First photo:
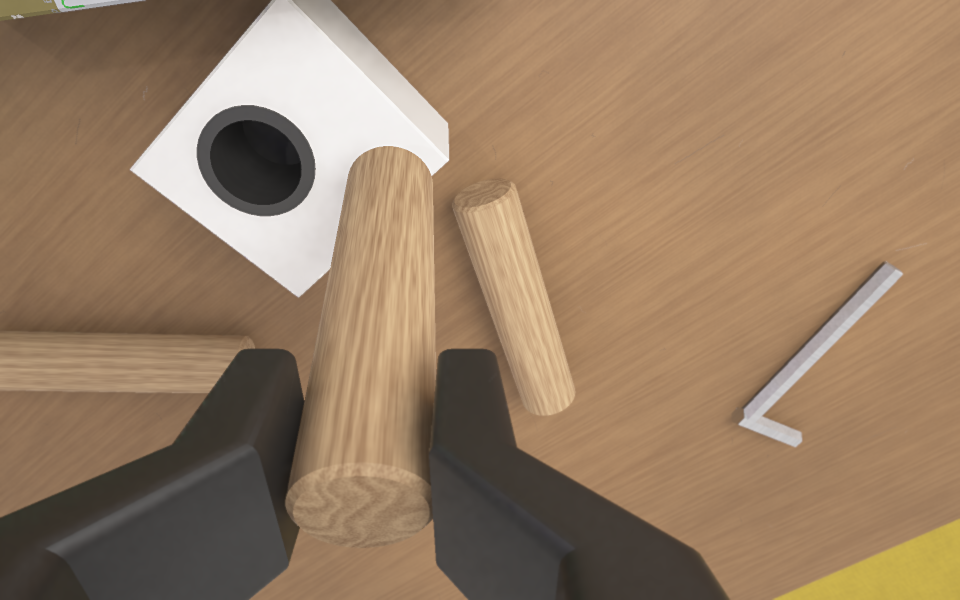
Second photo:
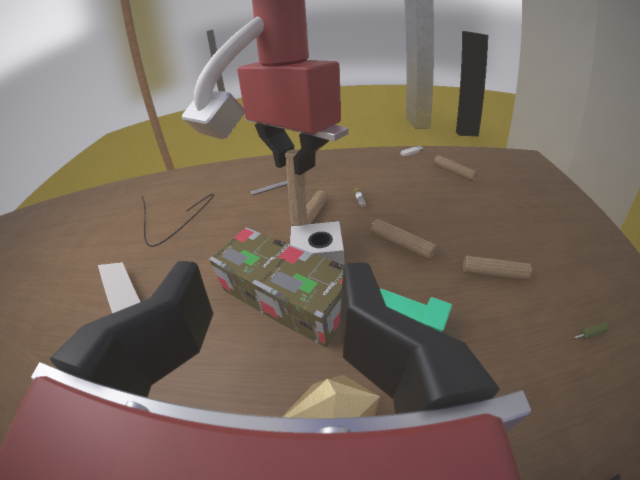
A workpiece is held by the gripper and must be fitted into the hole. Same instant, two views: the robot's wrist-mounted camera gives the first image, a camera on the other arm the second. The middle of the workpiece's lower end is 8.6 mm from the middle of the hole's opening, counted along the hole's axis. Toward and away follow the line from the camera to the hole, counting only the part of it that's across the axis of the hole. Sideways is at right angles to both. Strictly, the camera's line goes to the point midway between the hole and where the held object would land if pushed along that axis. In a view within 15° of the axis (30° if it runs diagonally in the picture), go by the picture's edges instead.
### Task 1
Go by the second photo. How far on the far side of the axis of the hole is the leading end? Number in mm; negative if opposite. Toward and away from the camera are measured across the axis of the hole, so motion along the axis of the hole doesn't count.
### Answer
+23.4
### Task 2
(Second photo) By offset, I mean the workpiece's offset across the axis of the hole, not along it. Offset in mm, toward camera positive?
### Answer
-23.4 mm
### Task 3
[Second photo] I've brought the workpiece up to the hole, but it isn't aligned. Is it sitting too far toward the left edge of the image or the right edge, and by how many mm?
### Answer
The left edge, 20.0 mm
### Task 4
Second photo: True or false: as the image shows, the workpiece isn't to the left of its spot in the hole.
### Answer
False
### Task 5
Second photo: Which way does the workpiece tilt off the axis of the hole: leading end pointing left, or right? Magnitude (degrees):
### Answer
Left, 5°
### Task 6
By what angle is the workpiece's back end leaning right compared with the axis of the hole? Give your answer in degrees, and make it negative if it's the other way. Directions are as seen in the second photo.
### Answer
+5
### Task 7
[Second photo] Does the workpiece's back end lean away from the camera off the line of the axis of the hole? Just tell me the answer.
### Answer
Yes
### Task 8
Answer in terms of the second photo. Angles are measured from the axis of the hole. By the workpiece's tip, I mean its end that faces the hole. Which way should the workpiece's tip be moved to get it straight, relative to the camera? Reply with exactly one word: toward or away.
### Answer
away
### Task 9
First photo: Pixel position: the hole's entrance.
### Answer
(256, 164)
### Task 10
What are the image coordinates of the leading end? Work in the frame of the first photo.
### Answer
(390, 182)
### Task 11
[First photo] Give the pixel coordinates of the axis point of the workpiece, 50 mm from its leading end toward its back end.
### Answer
(376, 344)
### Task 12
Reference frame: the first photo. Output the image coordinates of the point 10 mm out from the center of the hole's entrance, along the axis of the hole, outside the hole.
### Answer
(244, 181)
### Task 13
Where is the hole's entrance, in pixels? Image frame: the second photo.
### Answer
(320, 239)
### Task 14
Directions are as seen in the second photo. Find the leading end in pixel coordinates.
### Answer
(298, 222)
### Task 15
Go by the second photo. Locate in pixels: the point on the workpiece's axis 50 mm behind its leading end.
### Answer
(296, 179)
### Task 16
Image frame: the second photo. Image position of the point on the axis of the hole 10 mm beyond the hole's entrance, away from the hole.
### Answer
(319, 231)
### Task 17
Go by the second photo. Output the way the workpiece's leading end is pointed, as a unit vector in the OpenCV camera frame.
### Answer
[0.01, 0.83, 0.56]
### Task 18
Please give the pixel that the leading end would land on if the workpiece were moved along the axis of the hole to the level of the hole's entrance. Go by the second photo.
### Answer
(299, 228)
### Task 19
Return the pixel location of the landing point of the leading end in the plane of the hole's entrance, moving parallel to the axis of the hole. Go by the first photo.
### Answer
(393, 168)
